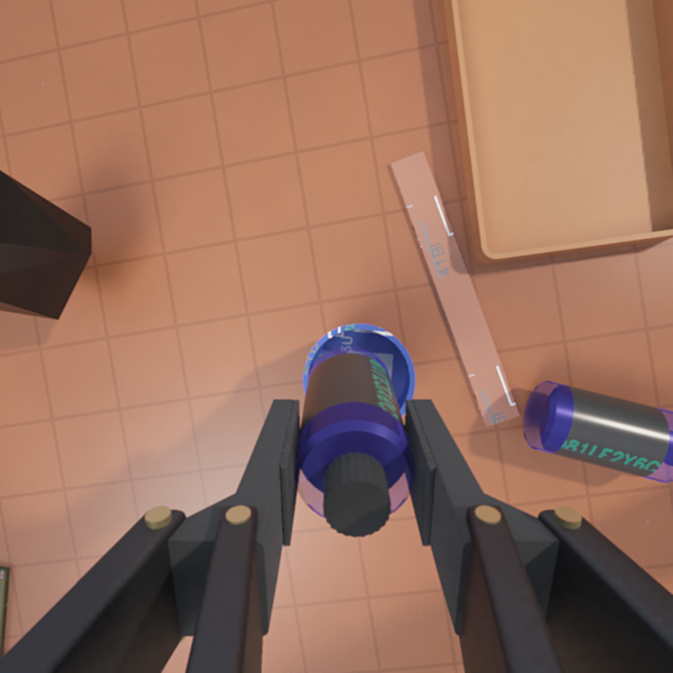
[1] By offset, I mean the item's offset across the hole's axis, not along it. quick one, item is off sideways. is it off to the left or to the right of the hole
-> to the left

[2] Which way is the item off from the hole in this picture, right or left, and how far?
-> Left, 3.7 mm

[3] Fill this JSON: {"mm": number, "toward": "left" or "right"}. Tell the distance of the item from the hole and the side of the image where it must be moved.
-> {"mm": 3.7, "toward": "right"}

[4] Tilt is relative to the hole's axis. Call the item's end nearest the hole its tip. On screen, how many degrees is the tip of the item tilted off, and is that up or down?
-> 16°, up

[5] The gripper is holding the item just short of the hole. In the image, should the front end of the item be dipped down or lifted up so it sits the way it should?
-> down

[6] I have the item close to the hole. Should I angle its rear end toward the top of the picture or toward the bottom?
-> Top

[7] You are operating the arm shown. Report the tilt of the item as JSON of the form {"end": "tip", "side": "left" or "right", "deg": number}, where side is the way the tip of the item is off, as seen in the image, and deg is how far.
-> {"end": "tip", "side": "left", "deg": 4}

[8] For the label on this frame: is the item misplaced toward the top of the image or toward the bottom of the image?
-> Bottom

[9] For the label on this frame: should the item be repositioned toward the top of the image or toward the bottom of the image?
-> Top
